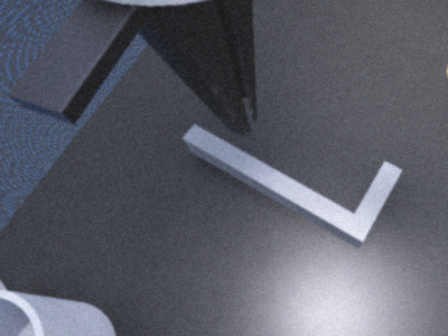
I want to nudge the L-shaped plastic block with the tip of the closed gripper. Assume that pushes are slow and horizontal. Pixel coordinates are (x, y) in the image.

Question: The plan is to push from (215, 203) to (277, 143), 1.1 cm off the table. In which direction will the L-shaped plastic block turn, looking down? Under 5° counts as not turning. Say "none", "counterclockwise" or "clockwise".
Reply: clockwise
